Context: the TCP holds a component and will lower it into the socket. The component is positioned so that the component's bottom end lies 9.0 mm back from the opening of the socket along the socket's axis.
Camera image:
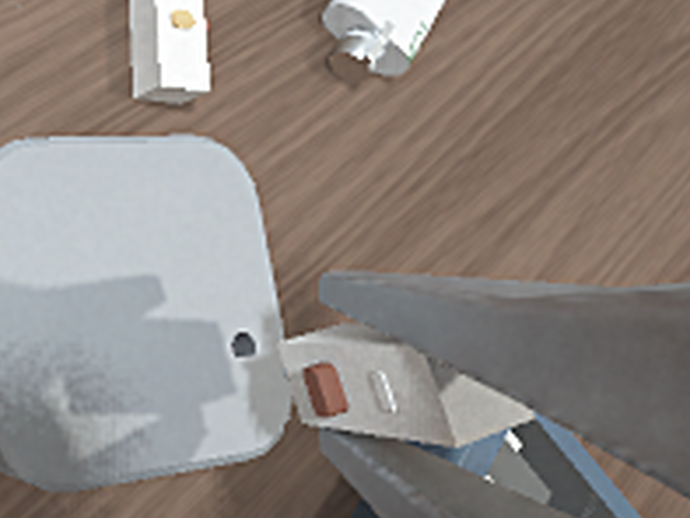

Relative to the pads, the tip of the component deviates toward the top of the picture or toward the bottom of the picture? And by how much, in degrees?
17.4 deg down

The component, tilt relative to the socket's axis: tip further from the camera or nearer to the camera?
further

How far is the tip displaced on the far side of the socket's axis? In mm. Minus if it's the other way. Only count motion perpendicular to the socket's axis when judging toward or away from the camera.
1

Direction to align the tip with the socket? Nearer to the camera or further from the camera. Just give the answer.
nearer

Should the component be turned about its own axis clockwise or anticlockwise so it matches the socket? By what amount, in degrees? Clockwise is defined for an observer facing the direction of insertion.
Hard to tell from this view: probably between 33.0 deg clockwise and 6.0 deg anticlockwise. I'd look again from closer, or from another side.

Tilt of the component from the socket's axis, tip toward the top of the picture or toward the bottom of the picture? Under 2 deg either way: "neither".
neither

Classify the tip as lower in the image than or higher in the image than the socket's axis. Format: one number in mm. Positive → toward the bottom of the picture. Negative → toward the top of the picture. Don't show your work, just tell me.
3

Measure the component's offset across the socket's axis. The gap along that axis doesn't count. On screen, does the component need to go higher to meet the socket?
Yes
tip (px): (294, 370)
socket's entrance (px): (244, 347)
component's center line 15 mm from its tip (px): (372, 375)
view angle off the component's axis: 36.7 deg
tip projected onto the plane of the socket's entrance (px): (252, 367)
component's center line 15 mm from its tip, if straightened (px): (379, 375)
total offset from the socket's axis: 3 mm
